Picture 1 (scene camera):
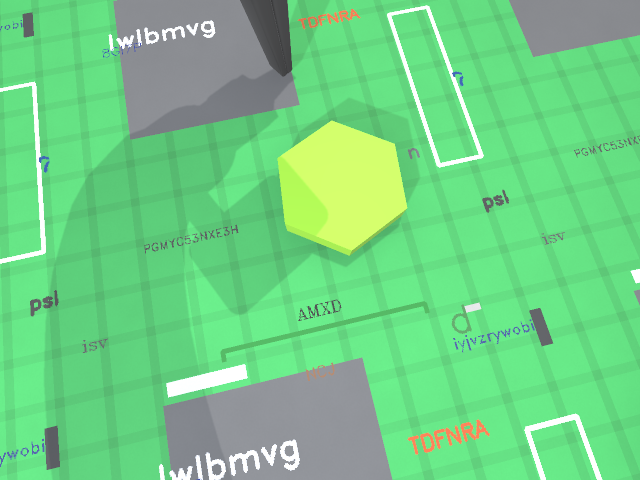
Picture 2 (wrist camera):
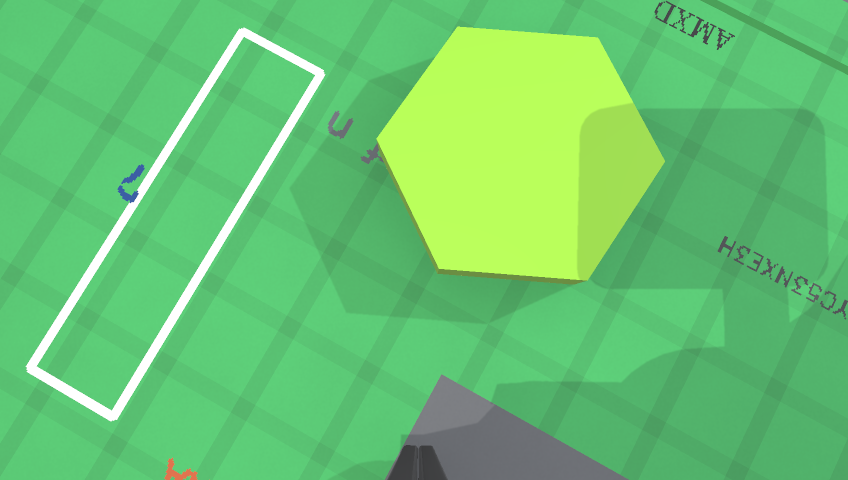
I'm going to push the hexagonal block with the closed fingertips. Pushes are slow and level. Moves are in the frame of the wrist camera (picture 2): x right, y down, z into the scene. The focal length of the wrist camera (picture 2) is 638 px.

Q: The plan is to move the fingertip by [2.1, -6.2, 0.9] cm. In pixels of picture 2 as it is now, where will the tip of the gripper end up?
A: [498, 222]

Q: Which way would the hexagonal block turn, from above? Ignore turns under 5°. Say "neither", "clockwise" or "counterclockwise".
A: neither
